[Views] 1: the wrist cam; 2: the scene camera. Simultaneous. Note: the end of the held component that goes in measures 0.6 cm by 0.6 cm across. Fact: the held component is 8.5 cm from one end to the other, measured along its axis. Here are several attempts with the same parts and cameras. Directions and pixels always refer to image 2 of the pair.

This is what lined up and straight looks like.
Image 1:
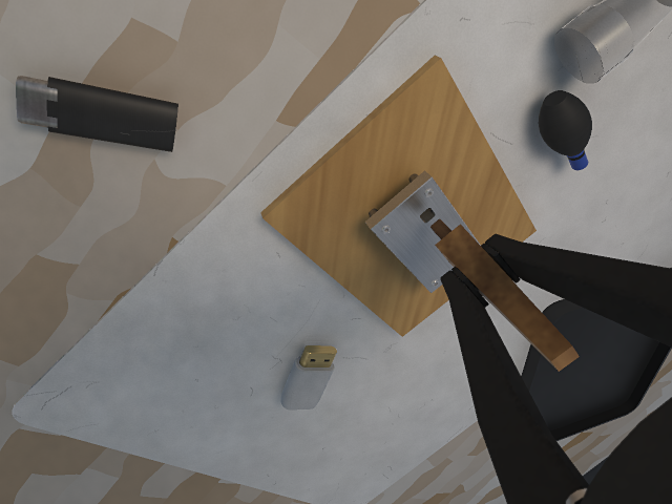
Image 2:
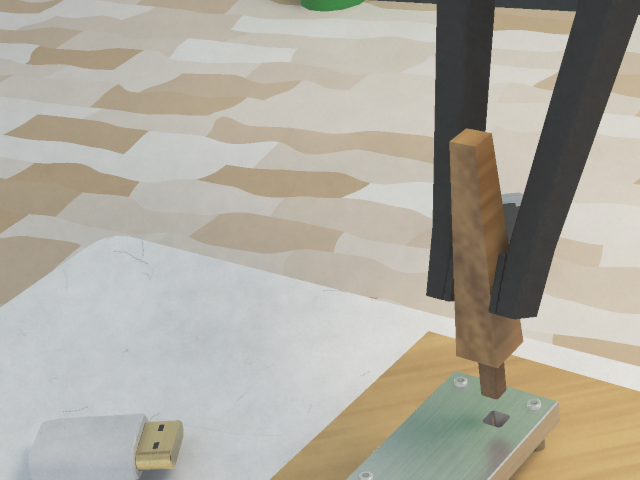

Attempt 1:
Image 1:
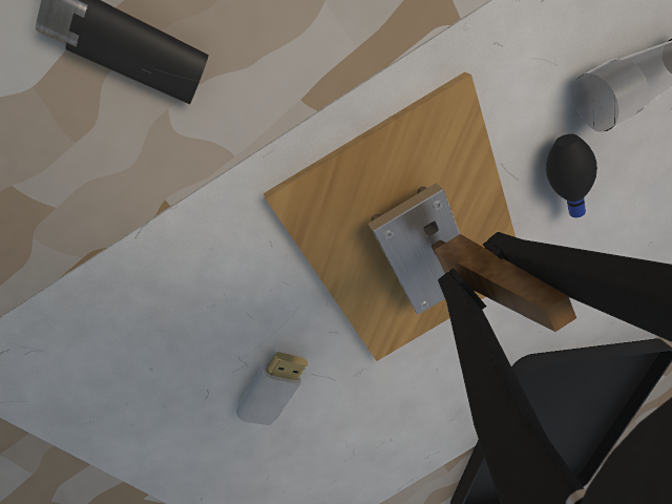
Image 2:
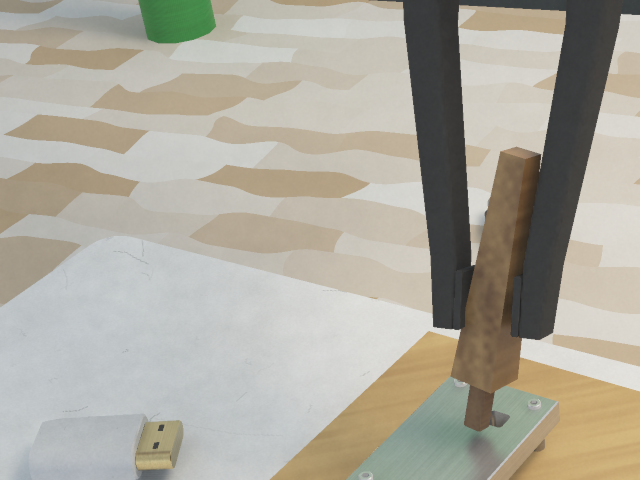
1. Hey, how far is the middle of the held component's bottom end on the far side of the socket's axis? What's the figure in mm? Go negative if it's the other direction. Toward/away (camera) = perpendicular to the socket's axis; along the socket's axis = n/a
-6.9
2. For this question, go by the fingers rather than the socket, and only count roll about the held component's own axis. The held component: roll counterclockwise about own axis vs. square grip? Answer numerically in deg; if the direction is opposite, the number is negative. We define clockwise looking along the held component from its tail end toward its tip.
-13
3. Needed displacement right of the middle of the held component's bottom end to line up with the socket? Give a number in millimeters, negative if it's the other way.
6.1
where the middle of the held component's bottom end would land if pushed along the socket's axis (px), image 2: (477, 434)

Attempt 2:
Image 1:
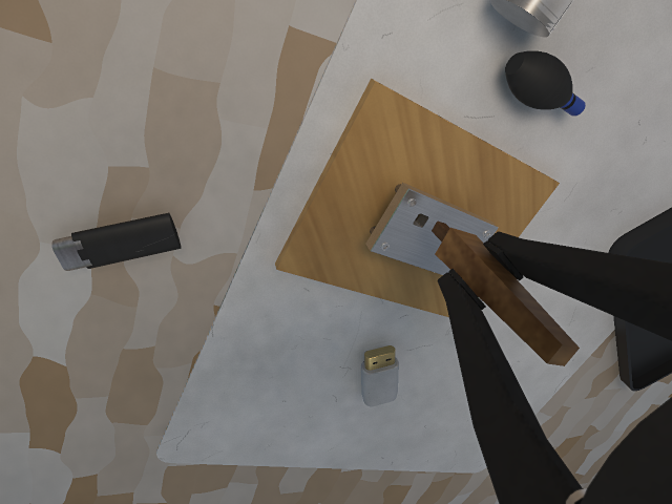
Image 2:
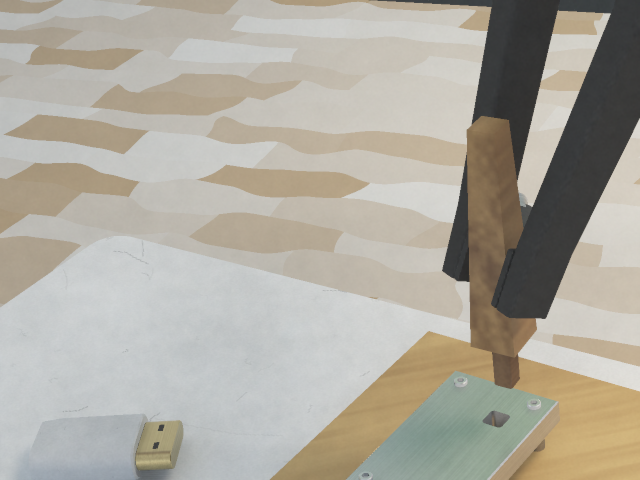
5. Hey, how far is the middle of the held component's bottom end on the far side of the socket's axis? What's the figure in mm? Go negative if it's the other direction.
-2.1
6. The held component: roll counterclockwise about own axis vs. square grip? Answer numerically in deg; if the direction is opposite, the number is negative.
27
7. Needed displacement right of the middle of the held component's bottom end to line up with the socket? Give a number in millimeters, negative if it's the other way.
-4.2
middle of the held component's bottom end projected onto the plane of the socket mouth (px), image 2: (510, 422)

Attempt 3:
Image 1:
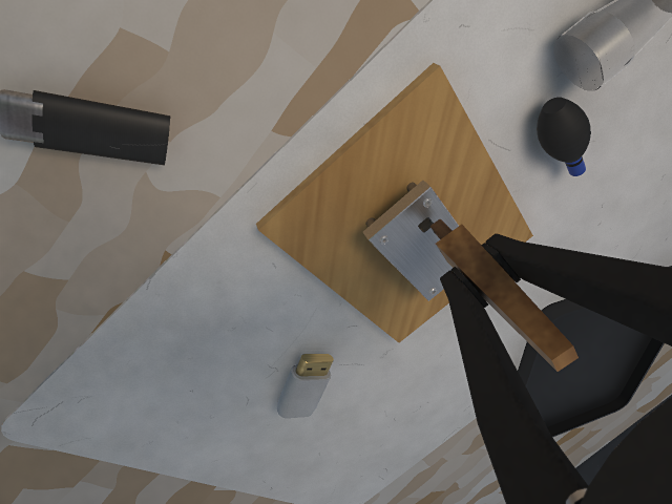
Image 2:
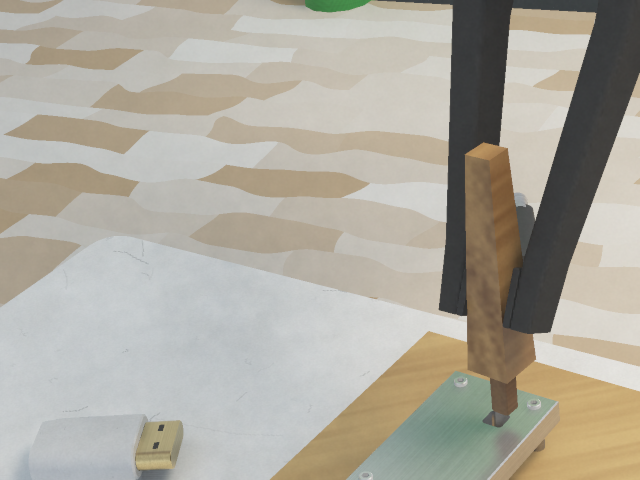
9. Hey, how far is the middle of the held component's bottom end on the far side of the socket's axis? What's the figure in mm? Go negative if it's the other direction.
-2.1
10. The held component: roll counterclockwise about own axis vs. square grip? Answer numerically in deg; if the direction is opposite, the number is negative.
-5
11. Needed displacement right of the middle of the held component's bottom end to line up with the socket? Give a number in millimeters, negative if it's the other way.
-2.9
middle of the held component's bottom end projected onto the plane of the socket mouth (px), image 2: (506, 422)

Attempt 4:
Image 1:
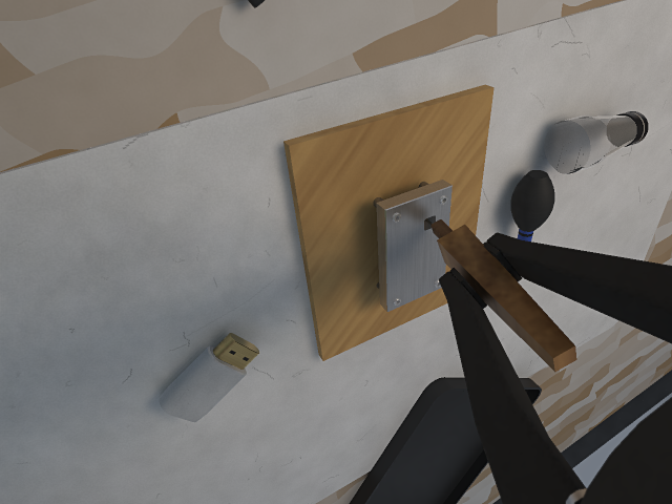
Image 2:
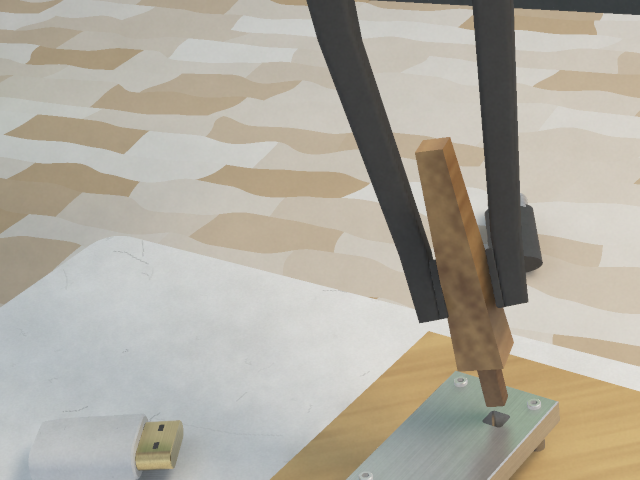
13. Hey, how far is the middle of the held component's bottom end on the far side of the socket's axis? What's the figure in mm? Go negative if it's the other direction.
1.2
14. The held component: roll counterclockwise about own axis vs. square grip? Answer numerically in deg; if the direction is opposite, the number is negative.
-14
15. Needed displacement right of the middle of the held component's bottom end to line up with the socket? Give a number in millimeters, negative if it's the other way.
-0.8
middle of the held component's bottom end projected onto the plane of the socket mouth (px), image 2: (498, 416)
